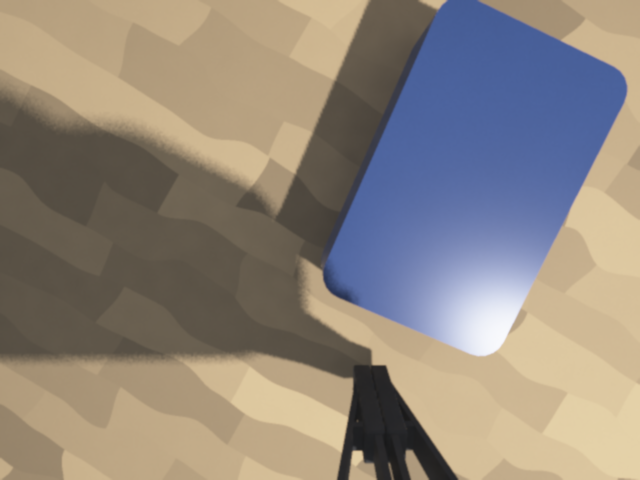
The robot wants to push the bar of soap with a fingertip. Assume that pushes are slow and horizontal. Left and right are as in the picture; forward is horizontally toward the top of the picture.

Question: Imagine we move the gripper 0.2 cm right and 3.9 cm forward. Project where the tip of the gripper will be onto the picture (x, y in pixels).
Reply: (379, 256)

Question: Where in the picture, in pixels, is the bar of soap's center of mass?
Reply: (455, 186)

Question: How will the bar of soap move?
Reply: It slides, and turns clockwise by about 10° (seen from above).
